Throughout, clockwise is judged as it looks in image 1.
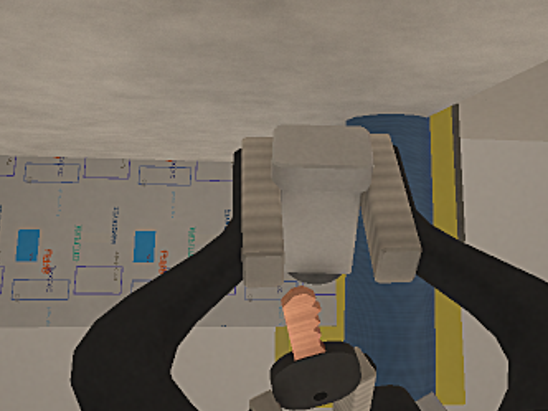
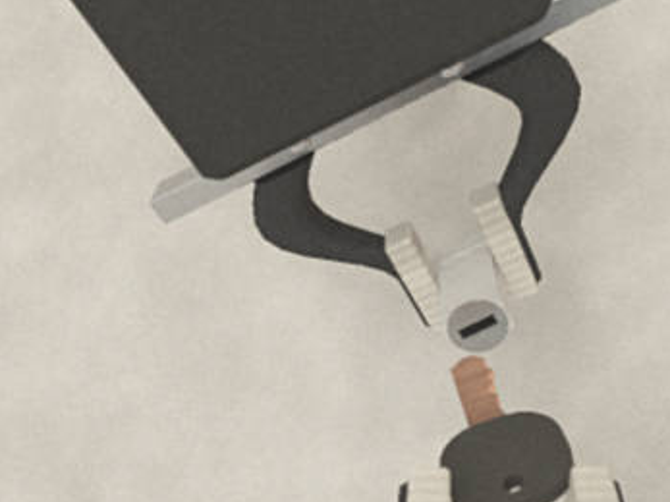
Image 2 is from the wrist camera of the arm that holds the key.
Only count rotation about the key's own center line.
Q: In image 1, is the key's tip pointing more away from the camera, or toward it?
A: toward

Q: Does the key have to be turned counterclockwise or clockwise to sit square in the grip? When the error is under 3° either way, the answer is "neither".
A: counterclockwise
